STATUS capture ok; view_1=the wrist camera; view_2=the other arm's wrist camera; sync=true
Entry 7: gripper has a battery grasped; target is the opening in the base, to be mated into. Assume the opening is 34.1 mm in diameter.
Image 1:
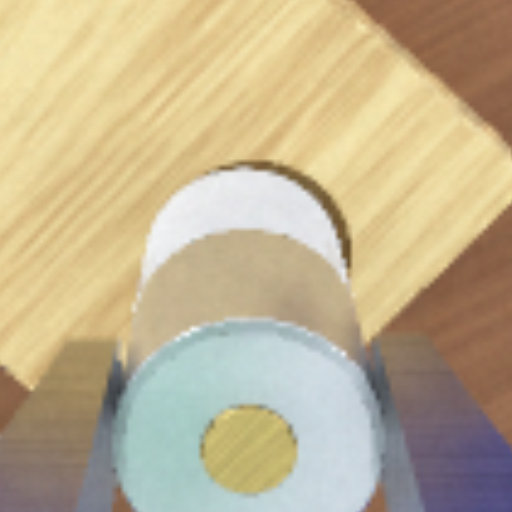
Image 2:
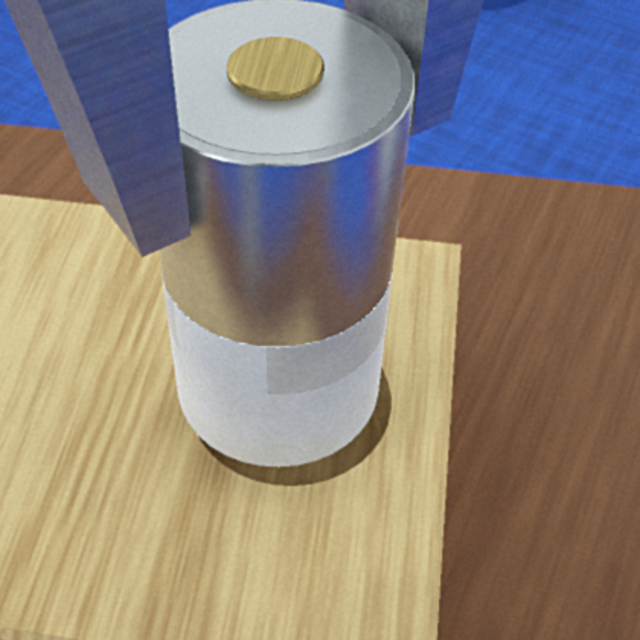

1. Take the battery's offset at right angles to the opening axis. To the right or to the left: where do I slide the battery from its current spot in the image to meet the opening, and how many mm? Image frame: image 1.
To the right, 2 mm
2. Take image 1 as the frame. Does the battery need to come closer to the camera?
No.
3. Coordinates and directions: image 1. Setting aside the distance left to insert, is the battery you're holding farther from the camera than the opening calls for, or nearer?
Nearer
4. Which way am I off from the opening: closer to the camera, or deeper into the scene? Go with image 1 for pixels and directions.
Closer to the camera.
